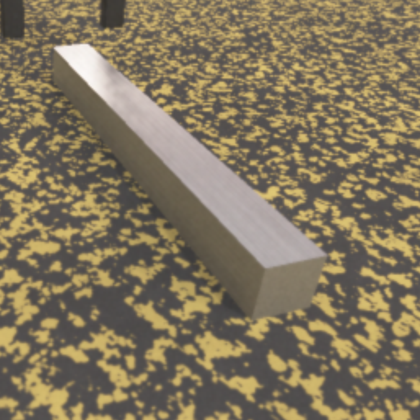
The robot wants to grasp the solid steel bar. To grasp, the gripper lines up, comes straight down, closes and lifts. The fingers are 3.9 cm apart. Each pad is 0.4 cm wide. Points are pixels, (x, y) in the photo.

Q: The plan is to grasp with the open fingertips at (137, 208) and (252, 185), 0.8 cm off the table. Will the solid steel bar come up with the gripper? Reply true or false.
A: true
